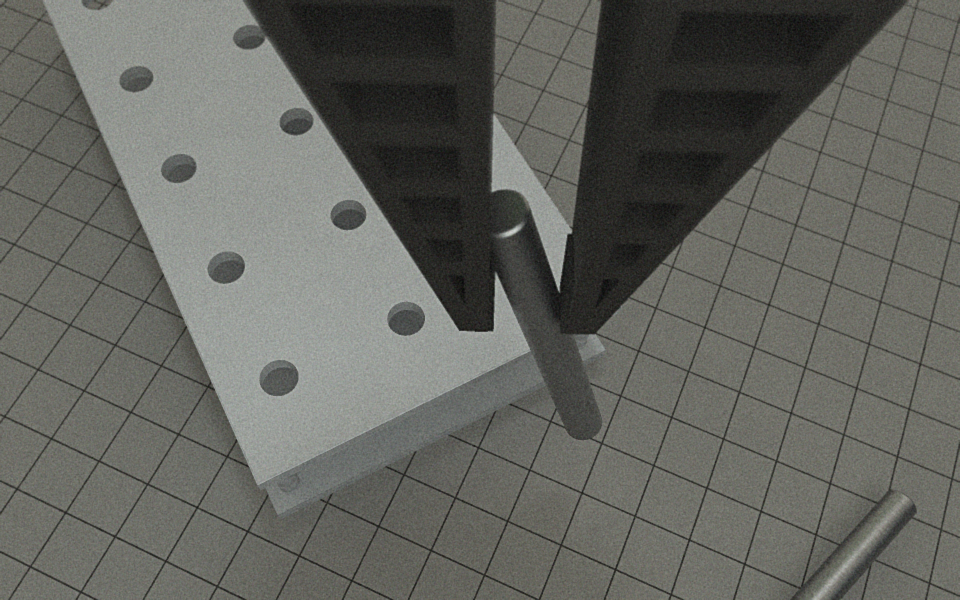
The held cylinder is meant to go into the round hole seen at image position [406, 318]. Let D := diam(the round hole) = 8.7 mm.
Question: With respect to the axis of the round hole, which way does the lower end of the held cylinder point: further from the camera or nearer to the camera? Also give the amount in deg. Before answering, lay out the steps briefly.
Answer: If it were straight, the held cylinder would be seen about 21° from end-on
It's seen about 23° from end-on
Its top leans 23 - 21 = 2° further from the camera, so its lower end points nearer to the camera
Final answer: Nearer, 2 deg

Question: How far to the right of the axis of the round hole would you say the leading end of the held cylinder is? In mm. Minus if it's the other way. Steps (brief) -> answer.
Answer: Lower end at (583, 422), round hole at (406, 318)
Gap along the axis ≈ 10.5 mm
Pushed straight in, it lands at (577, 438)
Its miss has a component of 182.6 px to the right
Scale that way ≈ 4.47 px/mm
Offset = 182.6 / 4.47 = 40.9 mm
Final answer: 40.9

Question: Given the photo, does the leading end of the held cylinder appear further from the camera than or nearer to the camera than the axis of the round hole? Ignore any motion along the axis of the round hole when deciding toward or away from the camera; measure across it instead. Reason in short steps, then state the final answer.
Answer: Lower end at (583, 422), round hole at (406, 318)
Gap along the axis ≈ 10.5 mm
Pushed straight in, it lands at (577, 438)
Its miss has a component of 101.4 px nearer to the camera
Scale that way ≈ 4.16 px/mm
Offset = 101.4 / 4.16 = 24.4 mm
Final answer: Nearer

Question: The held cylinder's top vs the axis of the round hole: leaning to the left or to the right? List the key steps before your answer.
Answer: Lower end at (583, 422)
50 mm back along its center line: (539, 310)
If it were straight, that would be at (623, 319)
The difference has a component of 83.7 px to the left
At about 6.23 px/mm, that's 83.7 / 6.23 = 13.4 mm
Its top leans asin(13.4 / 50) = 16° that way, so its lower end points to the right
Final answer: Left

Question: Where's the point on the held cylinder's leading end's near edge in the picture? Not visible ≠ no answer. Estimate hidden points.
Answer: (582, 439)

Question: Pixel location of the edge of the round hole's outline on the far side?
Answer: (408, 301)

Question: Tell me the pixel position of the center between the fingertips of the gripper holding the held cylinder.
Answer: (526, 309)

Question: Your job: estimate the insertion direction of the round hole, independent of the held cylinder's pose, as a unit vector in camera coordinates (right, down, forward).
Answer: [-0.03, 0.45, 0.89]

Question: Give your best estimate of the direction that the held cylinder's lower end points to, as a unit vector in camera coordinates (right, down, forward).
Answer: [0.24, 0.47, 0.85]
